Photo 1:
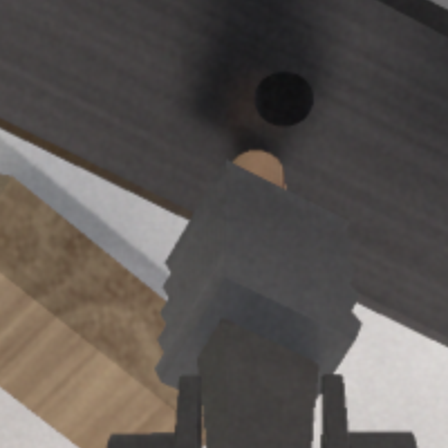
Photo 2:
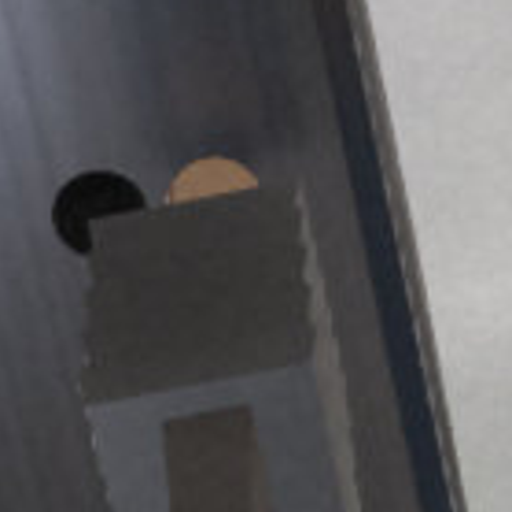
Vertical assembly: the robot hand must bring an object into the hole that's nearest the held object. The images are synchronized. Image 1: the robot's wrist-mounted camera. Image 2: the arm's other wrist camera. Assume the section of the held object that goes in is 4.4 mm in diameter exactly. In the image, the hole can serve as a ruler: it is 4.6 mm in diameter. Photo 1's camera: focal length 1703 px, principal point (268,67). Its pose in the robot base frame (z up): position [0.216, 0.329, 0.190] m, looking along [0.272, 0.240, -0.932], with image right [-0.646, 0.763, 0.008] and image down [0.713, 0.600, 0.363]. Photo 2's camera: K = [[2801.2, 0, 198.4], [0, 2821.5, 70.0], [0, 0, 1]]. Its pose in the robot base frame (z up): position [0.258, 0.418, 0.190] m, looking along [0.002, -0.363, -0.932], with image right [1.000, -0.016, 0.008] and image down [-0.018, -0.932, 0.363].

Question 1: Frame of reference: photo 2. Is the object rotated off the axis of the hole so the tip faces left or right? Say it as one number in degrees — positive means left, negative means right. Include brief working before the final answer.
Tip at (214,197)
20 mm back along its center line: (221,400)
If it were straight, that would be at (221,403)
The difference has a component of 0.2 px right
At about 25.21 px/mm, that's 0.2 / 25.21 = 0.0 mm
Its back end leans asin(0.0 / 20) = 0° that way
=> 0
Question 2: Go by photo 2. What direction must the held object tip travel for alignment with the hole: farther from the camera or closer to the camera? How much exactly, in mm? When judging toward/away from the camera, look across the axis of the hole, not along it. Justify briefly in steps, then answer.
Photo 2: tip at (214,197), hole at (100,214)
Photo 1: tip at (256,173), hole at (283,99)
Let g be the gap along the axis, d the offset away from photo 2's camera, and s the offset to the right in photo 2
s ≈ 5.4 mm
In photo 2 it looks -1.1 mm out along the axis: 0.41 g + 0.91 d - 0.04 s = -1.1
In photo 1 it looks 5.6 mm out along the axis: 0.38 g - 0.65 d + 0.66 s = 5.6
Solving: g = 2.1 mm, d = -1.9 mm
=> 1.9 mm farther
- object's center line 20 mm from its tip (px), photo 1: (257,303)
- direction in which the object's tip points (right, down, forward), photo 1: [-0.01, -0.37, 0.93]
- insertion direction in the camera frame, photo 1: [-0.01, -0.36, 0.93]
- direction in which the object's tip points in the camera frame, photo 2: [-0.01, -0.36, 0.93]
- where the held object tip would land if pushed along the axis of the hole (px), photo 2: (214,178)
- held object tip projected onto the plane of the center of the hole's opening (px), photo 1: (256,162)
